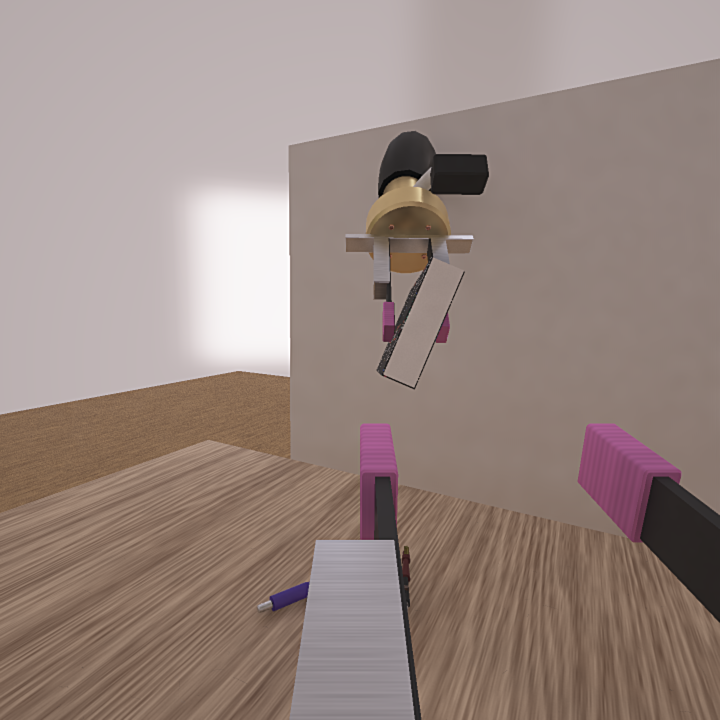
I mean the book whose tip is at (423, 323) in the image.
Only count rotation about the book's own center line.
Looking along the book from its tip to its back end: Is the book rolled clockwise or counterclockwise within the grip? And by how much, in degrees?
22° clockwise
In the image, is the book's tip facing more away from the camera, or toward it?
Toward
